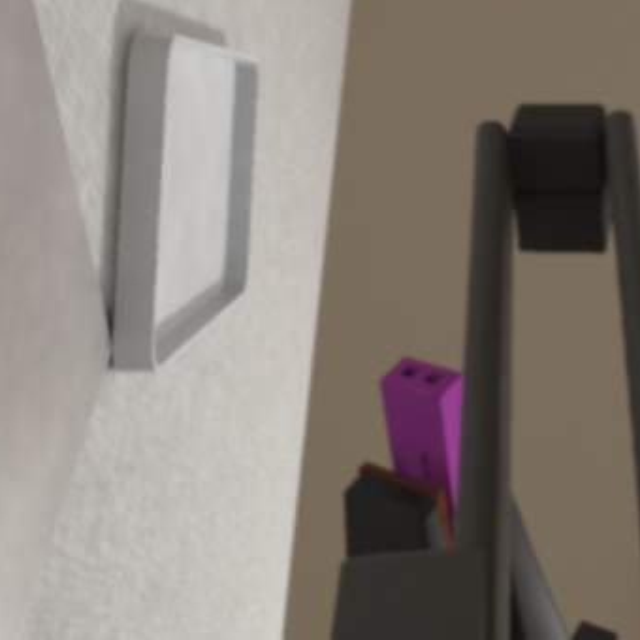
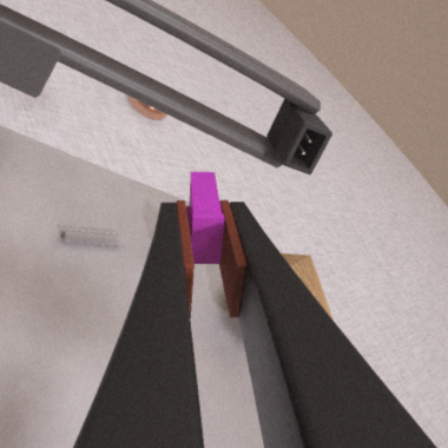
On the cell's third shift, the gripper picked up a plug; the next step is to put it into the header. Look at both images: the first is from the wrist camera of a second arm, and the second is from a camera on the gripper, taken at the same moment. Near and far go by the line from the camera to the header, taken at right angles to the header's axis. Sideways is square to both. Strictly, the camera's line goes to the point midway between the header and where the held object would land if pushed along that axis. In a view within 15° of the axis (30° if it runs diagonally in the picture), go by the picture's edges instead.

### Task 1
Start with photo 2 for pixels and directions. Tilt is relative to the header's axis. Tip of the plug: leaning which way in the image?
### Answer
Right
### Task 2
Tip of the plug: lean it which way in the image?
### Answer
Left
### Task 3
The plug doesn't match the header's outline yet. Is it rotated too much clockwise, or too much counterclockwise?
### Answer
It's rotated too much counterclockwise.
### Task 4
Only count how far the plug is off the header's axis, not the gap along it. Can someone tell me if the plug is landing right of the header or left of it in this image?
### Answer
It's landing left of it.
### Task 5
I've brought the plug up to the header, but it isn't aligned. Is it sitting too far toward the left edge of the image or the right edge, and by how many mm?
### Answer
The left edge, 32.9 mm
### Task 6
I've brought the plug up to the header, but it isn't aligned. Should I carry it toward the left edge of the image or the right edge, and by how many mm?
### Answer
The right edge, 32.9 mm
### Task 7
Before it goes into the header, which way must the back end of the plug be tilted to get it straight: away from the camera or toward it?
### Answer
The back end must be tilted 2° away from the camera.
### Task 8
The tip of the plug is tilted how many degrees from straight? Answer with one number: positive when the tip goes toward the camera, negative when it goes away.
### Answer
-2°
